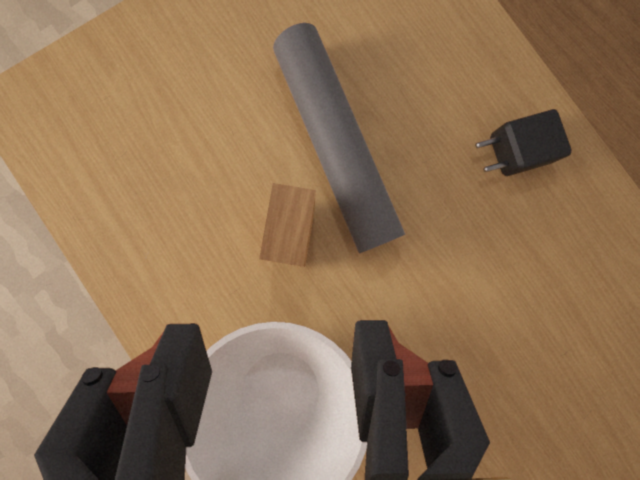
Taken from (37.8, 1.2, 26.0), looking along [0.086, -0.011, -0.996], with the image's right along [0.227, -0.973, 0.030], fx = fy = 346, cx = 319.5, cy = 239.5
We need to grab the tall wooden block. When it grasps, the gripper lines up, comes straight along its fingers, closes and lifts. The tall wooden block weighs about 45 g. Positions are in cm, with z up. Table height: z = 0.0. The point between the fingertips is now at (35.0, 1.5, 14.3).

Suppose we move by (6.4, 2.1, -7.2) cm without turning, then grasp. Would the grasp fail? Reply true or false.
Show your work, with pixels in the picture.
Open fingertips: (238, 194) and (325, 193)
Their height above the table: 7.1 cm
Way in: clear.
The fingers overlap it by 1.1 cm from their tips.
Width at the pads: 2.6 cm
Once gripped, the pads press on it head-on.
Weight: about 45 g
Center of mass: (291, 231)
The pads can hold that.
Answer: false
